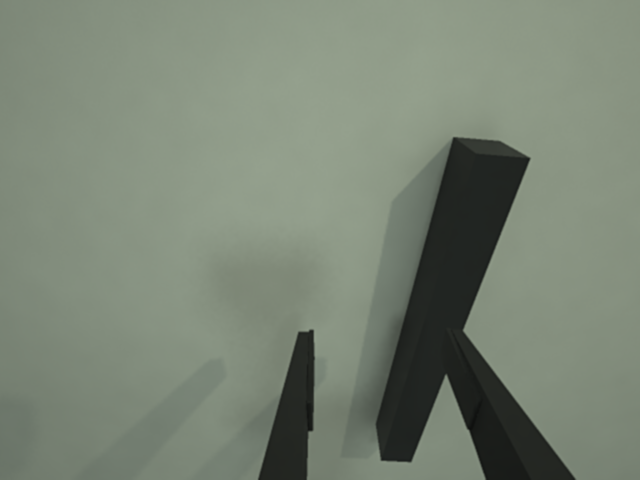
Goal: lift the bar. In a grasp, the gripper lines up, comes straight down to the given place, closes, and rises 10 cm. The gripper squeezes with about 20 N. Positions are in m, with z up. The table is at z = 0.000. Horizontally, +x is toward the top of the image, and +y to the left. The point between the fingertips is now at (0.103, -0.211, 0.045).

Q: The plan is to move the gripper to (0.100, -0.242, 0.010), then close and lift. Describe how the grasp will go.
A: It's held firmly, and lifts cleanly.

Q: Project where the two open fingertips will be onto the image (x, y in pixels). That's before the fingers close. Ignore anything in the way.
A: (384, 289) and (486, 288)

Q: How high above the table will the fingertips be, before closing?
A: 0.010 m

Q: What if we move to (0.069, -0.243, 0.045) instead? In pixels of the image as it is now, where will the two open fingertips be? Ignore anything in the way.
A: (393, 402) and (506, 401)

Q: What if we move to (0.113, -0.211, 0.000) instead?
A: (315, 253) and (416, 251)

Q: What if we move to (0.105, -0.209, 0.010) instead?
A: (310, 280) and (413, 279)

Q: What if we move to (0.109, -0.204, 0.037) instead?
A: (296, 314) and (419, 312)

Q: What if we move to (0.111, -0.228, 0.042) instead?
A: (362, 320) and (491, 319)
